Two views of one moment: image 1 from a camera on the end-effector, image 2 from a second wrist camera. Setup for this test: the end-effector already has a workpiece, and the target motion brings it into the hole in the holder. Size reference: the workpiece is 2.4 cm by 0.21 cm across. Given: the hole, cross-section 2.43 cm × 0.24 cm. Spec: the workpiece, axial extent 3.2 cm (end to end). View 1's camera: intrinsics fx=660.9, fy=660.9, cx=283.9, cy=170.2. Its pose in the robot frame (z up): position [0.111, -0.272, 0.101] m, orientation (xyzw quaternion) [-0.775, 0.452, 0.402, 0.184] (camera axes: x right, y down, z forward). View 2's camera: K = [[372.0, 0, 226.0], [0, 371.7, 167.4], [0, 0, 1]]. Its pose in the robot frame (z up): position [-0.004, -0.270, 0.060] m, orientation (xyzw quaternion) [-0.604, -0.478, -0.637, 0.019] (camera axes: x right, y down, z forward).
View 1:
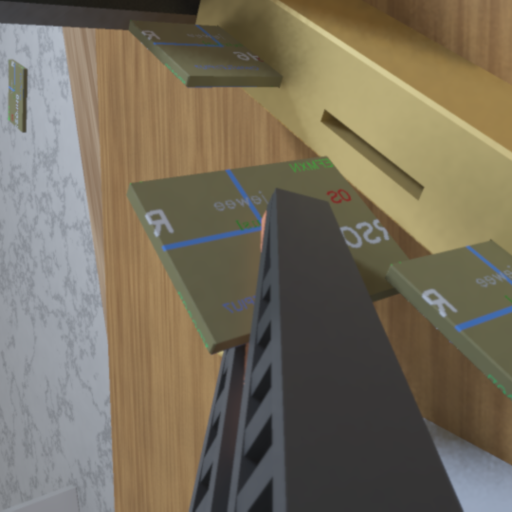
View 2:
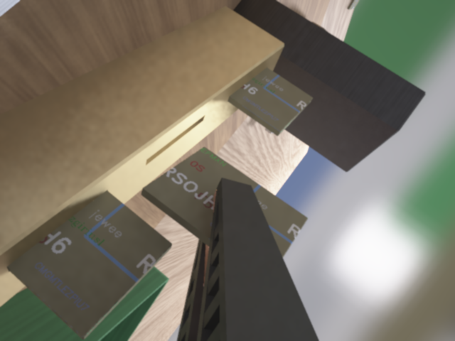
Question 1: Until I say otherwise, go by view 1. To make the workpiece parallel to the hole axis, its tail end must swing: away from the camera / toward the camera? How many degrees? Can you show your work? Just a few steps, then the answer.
If it were straight, the workpiece would be seen about 46° from end-on
It's seen about 48° from end-on
Its tail end leans 48 - 46 = 2° away from the camera, so its leading end points toward the camera
Final answer: toward, 2°

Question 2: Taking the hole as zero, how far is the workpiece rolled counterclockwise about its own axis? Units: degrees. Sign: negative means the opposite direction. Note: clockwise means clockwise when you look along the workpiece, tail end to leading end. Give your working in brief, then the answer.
Across its leading end, its midline runs from (325, 160) to (421, 282)
Matched to the hole, that would run from (320, 173) to (428, 270)
So it's rolled about 11° clockwise
Final answer: -11

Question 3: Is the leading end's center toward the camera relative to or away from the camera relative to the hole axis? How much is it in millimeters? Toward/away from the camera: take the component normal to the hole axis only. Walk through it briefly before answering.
View 1: leading end at (370, 217), hole at (368, 151)
View 2: leading end at (175, 168), hole at (177, 138)
Let g be the gap along the axis, d the offset away from view 1's camera, and s the offset downward in view 1
s ≈ 9.8 mm
In view 1 it looks 0.5 mm out along the axis: 0.71 g + 0.7 d - 0.05 s = 0.5
In view 2 it looks 5.9 mm across the axis (down is positive): -1.0 d - 0.03 s = 5.9
Solving: g = 7.5 mm, d = -6.2 mm
Final answer: toward, 6.2 mm

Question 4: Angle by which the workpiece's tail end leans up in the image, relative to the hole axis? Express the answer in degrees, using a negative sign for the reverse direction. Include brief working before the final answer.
Leading end at (370, 217)
30 mm back along its center line: (181, 259)
If it were straight, that would be at (183, 249)
The difference has a component of 9.8 px down in the image
At about 8.74 px/mm, that's 9.8 / 8.74 = 1.1 mm
Its tail end leans asin(1.1 / 30) = 2° that way, so its leading end points up in the image
Final answer: -2
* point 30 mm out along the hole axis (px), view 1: (202, 165)
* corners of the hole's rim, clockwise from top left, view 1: (324, 108), (424, 187), (418, 200), (320, 121)
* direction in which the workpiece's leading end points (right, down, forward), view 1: [0.80, -0.12, 0.59]
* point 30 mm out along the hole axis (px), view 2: (268, 206)
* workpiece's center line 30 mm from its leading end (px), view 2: (280, 243)
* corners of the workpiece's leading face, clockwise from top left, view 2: (142, 187), (203, 146), (201, 152), (140, 194)
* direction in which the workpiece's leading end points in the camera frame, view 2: [-0.80, -0.56, 0.22]
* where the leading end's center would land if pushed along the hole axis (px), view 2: (151, 149)
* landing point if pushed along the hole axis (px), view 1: (405, 211)

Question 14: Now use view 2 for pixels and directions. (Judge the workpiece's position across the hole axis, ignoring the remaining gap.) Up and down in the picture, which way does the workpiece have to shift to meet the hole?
Up

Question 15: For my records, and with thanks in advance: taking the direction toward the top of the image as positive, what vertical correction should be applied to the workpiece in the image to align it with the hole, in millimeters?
+6.3 mm
